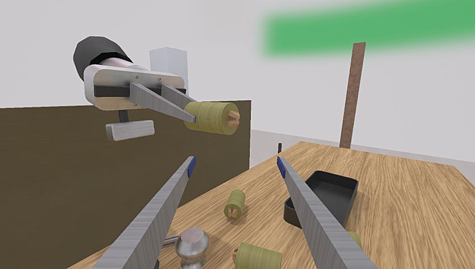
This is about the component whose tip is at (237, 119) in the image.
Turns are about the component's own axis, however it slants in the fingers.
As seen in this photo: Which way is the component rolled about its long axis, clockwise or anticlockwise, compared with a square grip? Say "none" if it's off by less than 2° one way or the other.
clockwise
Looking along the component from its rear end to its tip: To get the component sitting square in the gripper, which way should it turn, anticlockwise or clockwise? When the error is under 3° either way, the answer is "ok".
clockwise
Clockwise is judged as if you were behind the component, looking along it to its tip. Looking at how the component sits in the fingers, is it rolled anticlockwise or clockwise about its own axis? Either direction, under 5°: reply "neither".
anticlockwise
